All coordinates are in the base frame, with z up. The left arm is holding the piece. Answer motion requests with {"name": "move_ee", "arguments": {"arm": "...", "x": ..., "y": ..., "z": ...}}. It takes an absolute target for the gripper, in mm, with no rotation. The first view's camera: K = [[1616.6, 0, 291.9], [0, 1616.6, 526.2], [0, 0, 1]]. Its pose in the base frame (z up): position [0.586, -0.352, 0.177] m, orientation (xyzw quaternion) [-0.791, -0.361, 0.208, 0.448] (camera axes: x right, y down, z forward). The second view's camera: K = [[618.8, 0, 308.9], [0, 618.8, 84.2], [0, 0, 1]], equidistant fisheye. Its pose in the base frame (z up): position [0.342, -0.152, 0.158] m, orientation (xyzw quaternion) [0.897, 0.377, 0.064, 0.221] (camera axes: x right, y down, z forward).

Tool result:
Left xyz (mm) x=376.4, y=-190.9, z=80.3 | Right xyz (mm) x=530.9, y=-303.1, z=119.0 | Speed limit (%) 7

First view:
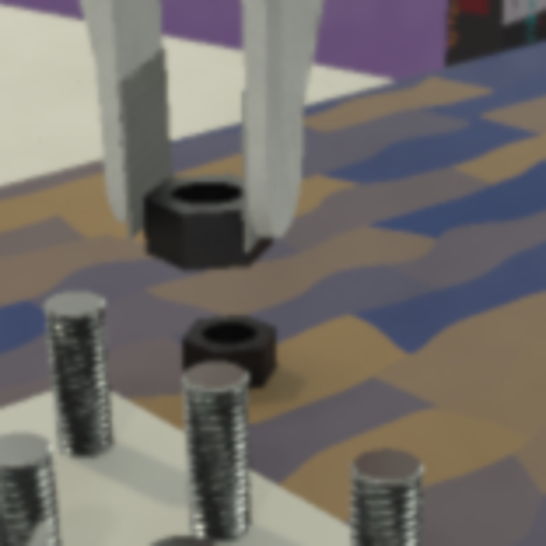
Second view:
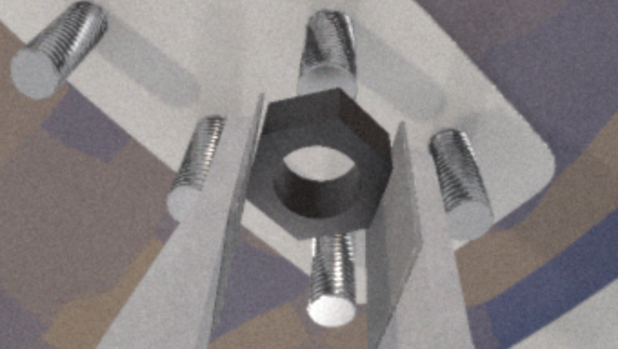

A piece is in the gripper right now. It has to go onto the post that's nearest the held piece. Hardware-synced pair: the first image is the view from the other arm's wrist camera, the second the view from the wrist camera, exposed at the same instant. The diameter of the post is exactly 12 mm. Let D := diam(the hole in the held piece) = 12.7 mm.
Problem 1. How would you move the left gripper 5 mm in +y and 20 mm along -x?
{"name": "move_ee", "arguments": {"arm": "left", "x": 356.4, "y": -185.9, "z": 80.3}}
